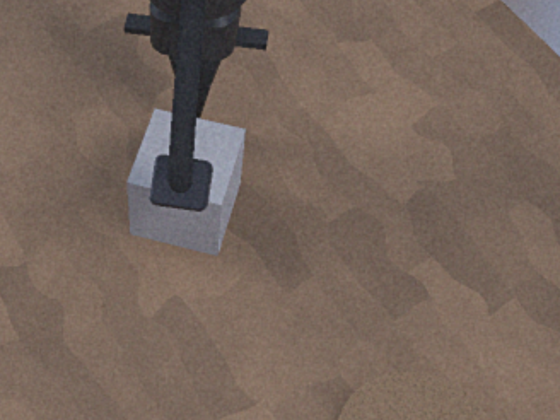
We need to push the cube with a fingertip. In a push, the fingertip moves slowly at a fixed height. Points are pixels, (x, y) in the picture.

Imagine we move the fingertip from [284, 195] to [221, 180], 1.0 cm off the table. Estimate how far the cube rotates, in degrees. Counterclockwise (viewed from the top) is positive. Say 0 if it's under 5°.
21
